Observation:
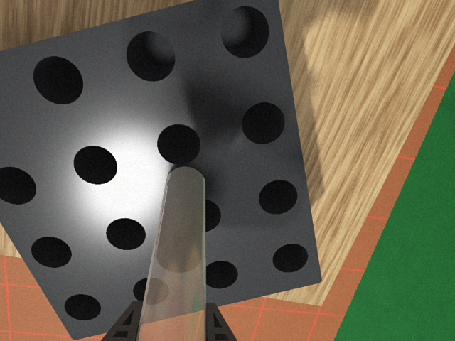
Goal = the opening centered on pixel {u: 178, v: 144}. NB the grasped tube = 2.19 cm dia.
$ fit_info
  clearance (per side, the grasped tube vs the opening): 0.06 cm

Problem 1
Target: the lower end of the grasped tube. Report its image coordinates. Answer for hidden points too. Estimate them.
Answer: [185, 183]
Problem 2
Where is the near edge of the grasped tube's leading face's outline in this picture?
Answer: [187, 167]
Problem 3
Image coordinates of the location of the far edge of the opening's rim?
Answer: [177, 164]
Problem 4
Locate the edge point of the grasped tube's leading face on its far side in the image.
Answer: [184, 197]
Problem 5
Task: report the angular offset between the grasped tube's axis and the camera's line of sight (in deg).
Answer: 31
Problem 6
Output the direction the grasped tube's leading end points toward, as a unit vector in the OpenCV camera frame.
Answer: [-0.06, -0.48, 0.87]
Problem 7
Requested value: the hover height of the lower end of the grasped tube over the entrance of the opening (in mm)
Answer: 0.9
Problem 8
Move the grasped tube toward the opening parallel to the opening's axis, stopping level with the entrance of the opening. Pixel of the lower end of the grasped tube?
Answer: [185, 182]
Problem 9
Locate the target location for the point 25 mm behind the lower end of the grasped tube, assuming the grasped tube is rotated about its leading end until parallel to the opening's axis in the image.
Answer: [183, 205]
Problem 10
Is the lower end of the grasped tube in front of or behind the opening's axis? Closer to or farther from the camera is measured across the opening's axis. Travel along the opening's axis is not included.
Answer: Behind
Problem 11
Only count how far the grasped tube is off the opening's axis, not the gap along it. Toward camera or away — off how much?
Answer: 21.8 mm away from the camera.
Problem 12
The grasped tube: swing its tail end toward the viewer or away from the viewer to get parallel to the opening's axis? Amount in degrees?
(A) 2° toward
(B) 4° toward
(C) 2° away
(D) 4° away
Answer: B
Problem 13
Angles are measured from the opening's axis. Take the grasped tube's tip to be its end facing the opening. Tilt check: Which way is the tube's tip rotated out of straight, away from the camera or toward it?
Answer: The tip is rotated 4° toward the camera.
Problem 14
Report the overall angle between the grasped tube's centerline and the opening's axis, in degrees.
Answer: 4
